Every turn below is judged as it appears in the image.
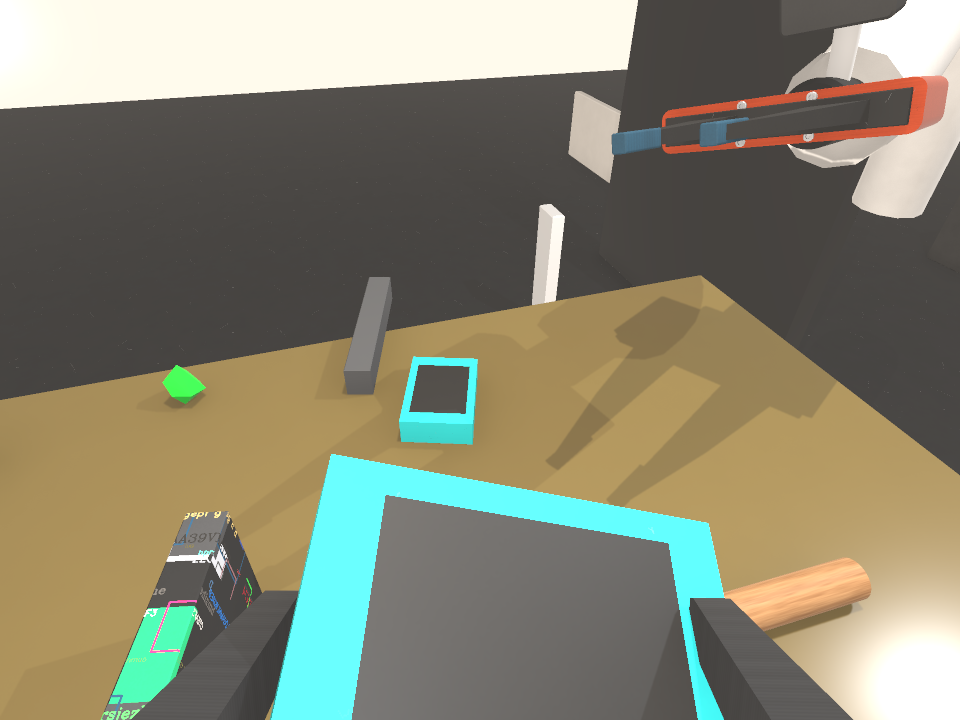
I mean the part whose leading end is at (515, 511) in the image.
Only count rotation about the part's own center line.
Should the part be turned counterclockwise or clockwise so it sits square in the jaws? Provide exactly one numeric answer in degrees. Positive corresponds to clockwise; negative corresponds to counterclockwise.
-19.3
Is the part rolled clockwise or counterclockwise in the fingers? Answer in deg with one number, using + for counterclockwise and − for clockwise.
-19.3
